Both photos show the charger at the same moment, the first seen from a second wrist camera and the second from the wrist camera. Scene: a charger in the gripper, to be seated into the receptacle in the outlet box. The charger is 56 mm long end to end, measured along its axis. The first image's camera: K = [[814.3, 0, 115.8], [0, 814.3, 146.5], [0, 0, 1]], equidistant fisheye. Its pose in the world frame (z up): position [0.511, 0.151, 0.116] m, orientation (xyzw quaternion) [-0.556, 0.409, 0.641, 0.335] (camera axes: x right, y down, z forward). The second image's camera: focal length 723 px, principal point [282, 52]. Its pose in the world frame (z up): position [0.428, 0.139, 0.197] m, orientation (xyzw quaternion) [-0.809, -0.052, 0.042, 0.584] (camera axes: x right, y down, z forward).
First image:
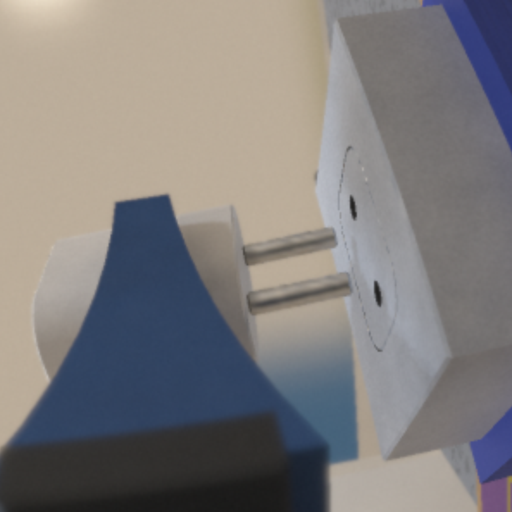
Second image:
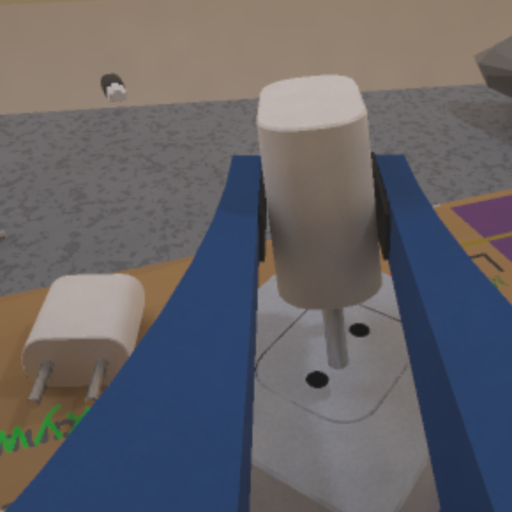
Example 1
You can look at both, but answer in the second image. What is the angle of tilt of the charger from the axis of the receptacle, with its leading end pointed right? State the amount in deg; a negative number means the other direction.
+7

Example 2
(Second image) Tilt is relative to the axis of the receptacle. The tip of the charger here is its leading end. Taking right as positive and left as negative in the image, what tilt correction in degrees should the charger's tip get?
-7°

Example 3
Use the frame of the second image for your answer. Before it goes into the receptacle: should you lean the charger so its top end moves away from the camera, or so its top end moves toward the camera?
toward

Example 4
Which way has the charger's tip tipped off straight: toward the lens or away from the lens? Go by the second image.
Toward the lens, by 6°.

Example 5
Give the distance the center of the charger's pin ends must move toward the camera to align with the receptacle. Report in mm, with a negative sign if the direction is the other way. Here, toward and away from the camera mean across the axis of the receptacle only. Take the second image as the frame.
0

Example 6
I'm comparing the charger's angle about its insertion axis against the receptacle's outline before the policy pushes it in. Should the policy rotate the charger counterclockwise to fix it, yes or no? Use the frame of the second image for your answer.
No.

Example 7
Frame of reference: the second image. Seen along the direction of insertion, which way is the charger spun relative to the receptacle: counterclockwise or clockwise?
It's spun counterclockwise.
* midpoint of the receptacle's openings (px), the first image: [365, 249]
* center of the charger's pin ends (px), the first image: [343, 258]
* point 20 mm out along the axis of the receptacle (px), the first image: [262, 267]
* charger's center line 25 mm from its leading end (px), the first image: [214, 285]
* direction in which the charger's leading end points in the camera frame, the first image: [0.96, -0.22, -0.18]
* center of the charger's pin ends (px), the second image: [335, 337]
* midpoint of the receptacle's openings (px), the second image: [339, 353]
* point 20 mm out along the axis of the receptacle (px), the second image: [341, 278]
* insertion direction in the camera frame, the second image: [0.01, 0.95, 0.32]
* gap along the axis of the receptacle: 4 mm
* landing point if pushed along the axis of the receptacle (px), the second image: [335, 354]
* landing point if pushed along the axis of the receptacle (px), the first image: [365, 254]

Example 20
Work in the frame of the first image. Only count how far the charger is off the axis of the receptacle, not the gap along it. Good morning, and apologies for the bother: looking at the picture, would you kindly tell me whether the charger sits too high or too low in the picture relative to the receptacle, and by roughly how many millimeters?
Too low, by 1 mm

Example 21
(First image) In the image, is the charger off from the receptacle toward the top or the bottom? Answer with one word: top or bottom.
bottom
